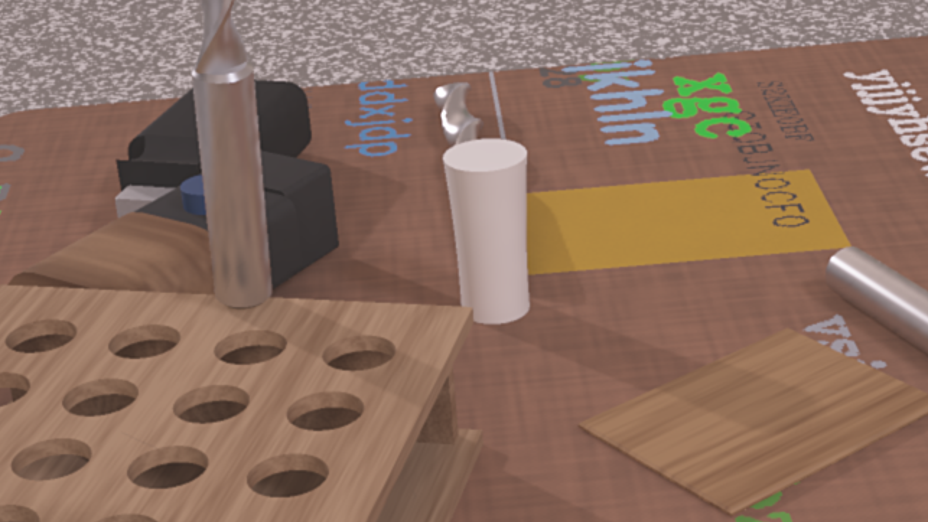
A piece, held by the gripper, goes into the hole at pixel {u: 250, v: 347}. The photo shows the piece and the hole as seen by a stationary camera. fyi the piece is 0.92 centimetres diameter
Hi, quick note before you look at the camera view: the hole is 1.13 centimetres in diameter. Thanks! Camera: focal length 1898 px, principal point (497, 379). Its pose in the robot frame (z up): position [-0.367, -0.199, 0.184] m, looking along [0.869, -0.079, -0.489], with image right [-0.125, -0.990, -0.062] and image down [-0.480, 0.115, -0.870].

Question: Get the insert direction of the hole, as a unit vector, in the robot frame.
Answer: [0.00, 0.00, -1.00]
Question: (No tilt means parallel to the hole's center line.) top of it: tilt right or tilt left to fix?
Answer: left
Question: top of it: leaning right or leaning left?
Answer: right
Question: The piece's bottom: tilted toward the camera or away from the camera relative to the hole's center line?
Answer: away
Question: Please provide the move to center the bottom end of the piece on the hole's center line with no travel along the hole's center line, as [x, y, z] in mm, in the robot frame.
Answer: [-16.5, -0.8, 0.0]
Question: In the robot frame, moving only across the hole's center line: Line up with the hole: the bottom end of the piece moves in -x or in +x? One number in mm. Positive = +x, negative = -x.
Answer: -17
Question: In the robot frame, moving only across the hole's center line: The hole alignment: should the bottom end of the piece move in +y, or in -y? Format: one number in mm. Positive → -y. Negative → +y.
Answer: 1
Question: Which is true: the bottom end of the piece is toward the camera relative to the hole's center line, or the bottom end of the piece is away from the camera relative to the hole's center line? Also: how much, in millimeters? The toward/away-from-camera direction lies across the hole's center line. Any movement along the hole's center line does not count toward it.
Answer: away, 17 mm
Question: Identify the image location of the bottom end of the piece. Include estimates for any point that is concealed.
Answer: (244, 297)
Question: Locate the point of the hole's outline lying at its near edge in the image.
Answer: (252, 364)
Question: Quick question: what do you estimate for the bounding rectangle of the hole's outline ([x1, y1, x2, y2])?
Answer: [213, 329, 286, 364]
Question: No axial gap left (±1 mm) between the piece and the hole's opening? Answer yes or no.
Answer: yes
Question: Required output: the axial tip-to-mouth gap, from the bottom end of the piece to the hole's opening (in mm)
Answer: 1 mm
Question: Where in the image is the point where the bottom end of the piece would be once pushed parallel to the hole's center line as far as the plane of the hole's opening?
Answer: (244, 300)
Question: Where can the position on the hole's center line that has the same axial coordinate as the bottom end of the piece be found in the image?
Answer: (250, 344)
